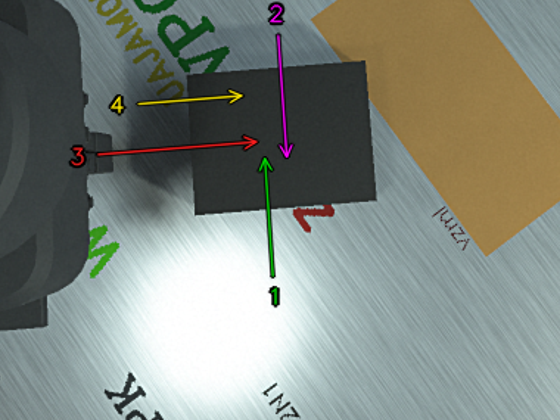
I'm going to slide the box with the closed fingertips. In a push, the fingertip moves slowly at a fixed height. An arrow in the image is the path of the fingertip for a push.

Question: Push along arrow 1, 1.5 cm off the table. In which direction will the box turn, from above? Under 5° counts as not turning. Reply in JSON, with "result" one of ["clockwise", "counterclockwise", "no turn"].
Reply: {"result": "clockwise"}

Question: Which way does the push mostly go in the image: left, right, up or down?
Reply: up
